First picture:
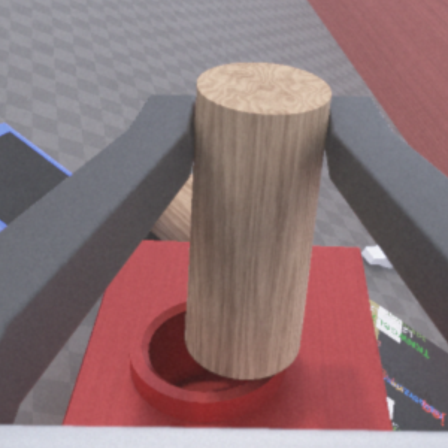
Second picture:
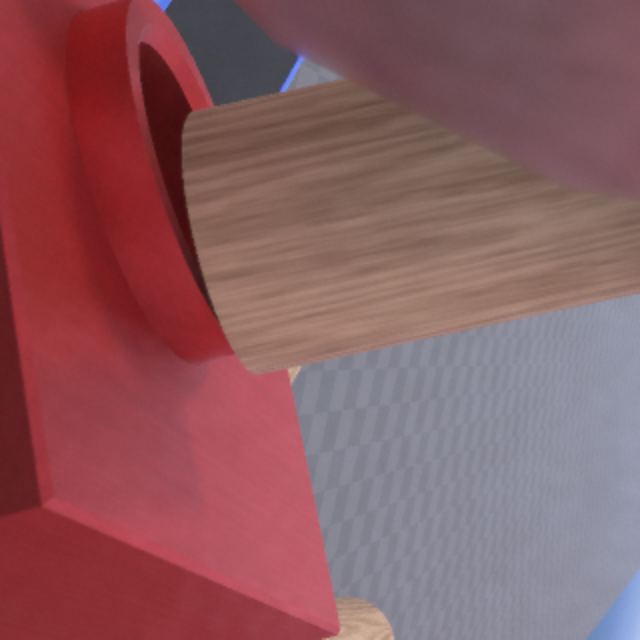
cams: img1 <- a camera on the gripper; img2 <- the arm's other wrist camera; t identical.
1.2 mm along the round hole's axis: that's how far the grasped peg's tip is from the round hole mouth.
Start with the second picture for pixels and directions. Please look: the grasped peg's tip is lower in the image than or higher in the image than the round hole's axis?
lower
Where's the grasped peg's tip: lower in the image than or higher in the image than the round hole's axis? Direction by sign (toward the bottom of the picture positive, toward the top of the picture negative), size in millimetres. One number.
6.8
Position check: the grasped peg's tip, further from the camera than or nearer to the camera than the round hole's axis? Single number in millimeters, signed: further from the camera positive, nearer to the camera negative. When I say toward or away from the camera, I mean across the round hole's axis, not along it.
-3.0
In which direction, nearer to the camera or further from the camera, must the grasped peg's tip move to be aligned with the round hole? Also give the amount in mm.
further, 3.0 mm
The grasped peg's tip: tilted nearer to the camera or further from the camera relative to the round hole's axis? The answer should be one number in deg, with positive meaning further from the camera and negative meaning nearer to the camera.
0.7
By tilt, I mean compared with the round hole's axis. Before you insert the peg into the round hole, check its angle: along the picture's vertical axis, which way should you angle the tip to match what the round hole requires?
Down
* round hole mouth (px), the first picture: [208, 341]
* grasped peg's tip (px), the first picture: [242, 336]
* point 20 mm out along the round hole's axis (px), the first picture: [208, 266]
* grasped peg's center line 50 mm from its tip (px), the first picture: [260, 130]
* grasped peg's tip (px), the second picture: [229, 244]
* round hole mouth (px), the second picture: [201, 175]
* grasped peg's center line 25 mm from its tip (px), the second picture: [489, 188]
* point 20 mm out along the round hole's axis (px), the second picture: [403, 120]
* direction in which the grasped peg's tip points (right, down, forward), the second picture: [-0.98, 0.21, 0.03]
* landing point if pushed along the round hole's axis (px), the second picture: [216, 247]
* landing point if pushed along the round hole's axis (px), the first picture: [242, 341]
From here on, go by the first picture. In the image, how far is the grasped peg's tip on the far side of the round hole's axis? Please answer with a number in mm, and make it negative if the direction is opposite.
0.1
